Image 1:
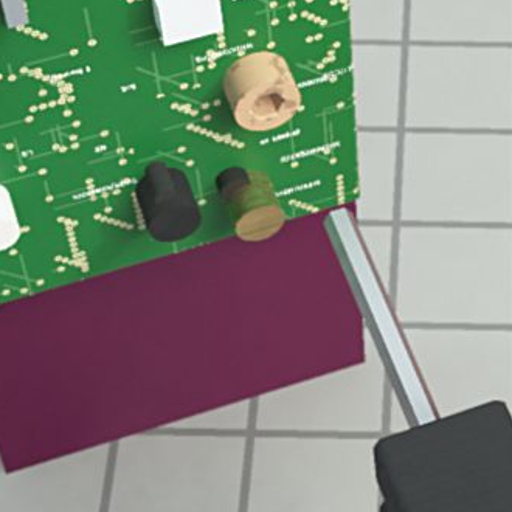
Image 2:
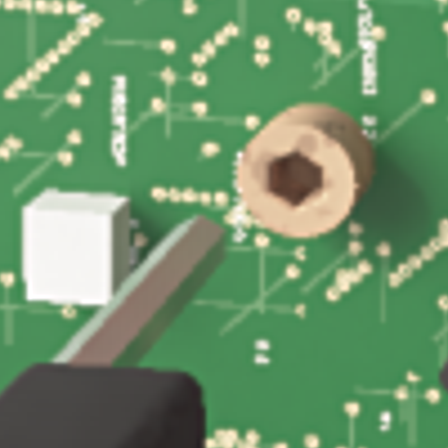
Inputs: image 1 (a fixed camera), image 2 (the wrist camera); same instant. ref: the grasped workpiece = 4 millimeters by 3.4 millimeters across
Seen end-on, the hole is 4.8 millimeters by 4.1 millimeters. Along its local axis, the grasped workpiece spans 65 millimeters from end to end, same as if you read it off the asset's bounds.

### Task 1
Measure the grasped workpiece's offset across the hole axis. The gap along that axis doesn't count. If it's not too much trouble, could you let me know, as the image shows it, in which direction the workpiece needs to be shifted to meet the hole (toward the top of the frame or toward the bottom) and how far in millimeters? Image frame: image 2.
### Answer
Toward the bottom of the frame, 2.7 mm

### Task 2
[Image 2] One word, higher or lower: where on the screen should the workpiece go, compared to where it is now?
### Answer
lower

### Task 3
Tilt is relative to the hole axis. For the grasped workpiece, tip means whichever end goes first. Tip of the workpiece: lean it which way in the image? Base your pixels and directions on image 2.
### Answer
Right
